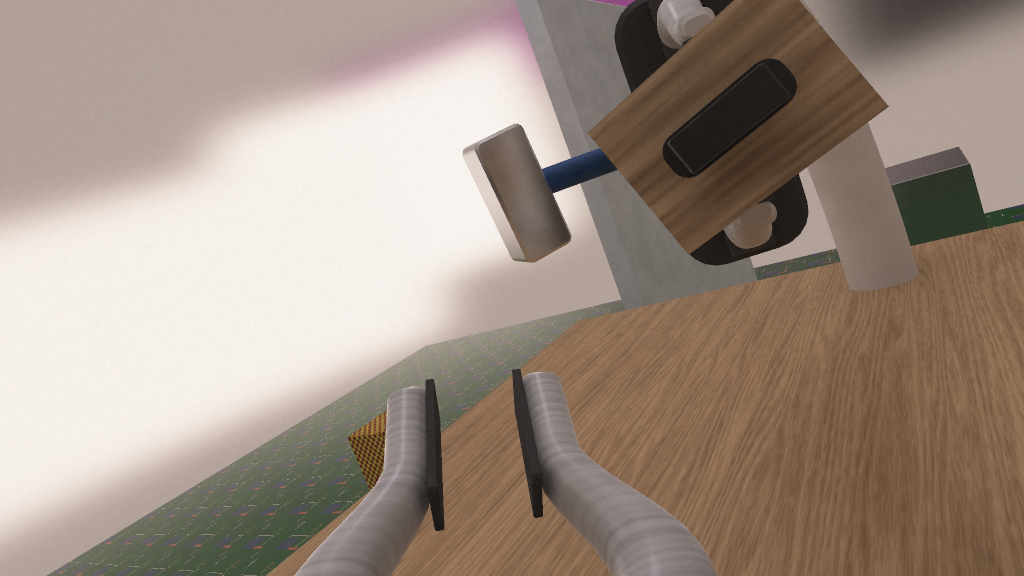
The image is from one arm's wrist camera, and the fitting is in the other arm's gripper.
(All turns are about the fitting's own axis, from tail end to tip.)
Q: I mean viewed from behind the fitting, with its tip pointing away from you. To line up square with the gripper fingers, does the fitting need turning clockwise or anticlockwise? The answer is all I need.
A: anticlockwise
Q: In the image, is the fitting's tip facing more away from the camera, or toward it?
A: toward
